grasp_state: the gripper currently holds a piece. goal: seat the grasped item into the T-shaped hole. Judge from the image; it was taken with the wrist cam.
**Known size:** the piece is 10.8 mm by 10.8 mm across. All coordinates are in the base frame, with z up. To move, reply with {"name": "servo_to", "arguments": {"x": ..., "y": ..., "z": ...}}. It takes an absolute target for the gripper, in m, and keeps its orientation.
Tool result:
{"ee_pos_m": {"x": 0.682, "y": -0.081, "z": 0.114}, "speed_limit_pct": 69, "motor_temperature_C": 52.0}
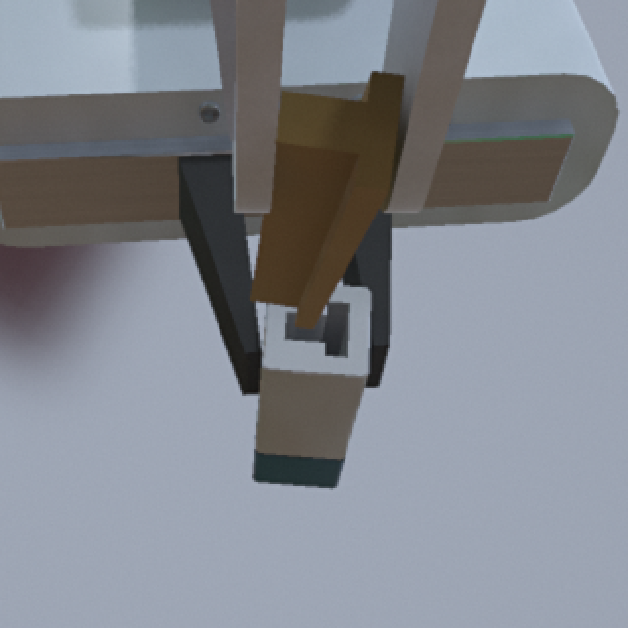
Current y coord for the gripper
-0.081

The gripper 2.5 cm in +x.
{"name": "servo_to", "arguments": {"x": 0.707, "y": -0.081, "z": 0.114}}
